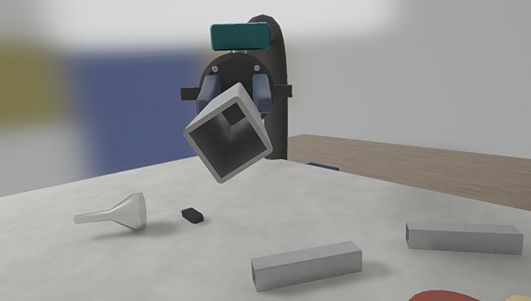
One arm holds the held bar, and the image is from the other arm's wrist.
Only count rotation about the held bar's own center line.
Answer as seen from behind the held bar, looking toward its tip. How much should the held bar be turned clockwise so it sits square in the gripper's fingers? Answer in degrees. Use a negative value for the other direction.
-31
